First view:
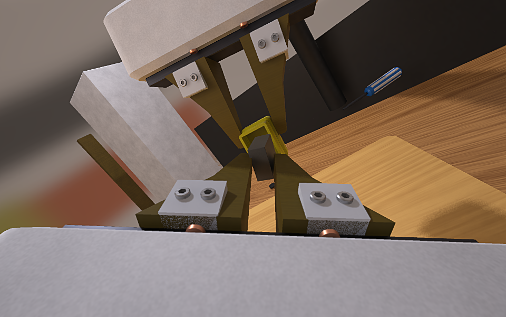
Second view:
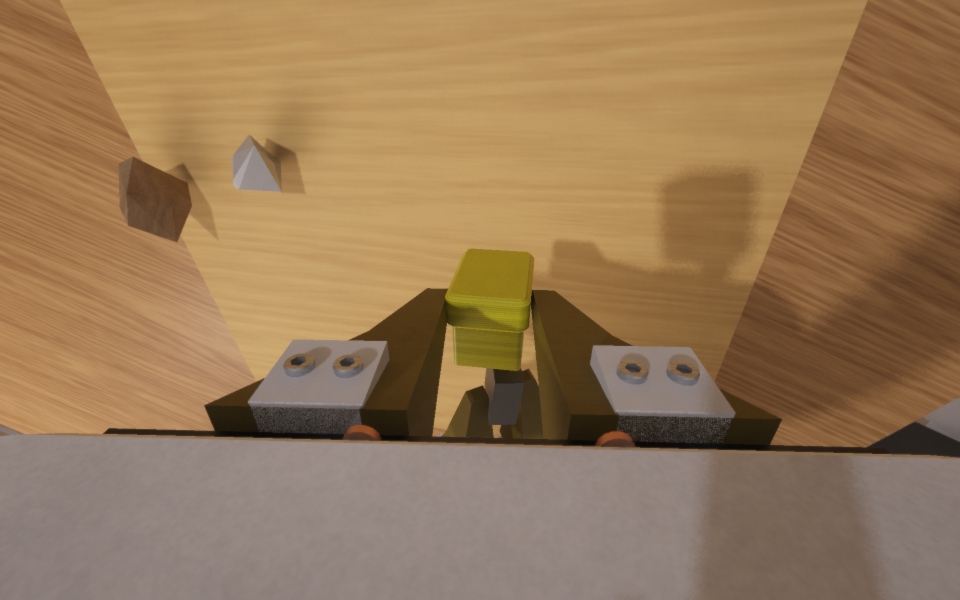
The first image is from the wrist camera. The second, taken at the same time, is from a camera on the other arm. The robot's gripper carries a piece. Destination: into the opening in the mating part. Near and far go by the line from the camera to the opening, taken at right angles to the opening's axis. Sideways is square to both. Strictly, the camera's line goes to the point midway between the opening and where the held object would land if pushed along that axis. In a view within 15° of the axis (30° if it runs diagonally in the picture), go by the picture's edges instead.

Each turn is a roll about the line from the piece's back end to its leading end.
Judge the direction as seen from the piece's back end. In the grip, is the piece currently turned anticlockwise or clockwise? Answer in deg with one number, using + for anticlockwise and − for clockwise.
17
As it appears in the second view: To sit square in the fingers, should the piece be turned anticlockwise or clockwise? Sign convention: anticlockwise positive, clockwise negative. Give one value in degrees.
17
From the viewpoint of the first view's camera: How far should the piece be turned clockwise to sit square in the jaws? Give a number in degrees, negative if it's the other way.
17
